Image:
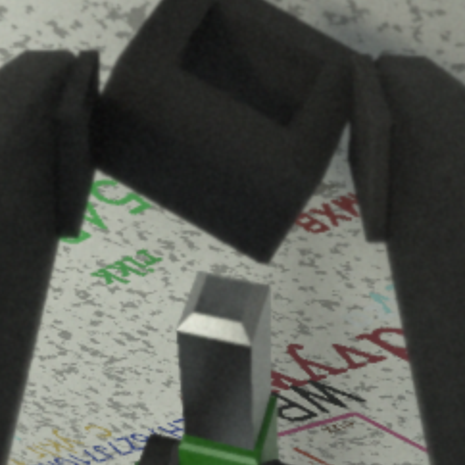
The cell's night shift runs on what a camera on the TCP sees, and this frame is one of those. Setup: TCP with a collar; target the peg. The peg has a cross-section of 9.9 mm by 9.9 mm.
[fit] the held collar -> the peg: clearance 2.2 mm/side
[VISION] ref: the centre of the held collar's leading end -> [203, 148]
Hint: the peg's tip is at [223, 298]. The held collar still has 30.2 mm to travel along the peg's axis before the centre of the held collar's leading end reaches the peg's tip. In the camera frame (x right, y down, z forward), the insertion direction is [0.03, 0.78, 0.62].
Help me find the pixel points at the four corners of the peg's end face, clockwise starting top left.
[206, 274], [253, 284], [240, 323], [192, 312]

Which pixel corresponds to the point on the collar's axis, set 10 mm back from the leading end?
[238, 87]

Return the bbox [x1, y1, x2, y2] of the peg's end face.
[192, 274, 253, 323]

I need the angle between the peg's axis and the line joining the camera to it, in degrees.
38.3°

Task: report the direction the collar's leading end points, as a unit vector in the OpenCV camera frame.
[-0.38, 0.74, 0.55]

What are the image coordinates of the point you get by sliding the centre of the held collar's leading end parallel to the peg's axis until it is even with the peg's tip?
[212, 315]

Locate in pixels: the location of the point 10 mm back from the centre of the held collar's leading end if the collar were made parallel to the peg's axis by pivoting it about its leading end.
[200, 84]

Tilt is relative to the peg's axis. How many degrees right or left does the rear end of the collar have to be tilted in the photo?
24.2° left.

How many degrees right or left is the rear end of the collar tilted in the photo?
24.2° right.

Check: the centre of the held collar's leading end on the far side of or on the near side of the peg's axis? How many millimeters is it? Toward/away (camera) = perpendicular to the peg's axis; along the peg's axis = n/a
Near side, 3 mm

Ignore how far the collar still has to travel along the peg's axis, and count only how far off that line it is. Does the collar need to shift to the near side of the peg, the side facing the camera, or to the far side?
far

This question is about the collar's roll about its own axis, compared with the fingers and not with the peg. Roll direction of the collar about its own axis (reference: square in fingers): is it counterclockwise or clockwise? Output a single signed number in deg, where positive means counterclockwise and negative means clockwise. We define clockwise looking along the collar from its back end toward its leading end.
-19.0

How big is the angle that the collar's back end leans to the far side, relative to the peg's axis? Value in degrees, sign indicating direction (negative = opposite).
1.0

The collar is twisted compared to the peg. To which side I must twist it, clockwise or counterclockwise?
Counterclockwise

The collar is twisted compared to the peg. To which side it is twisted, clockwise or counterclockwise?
Clockwise
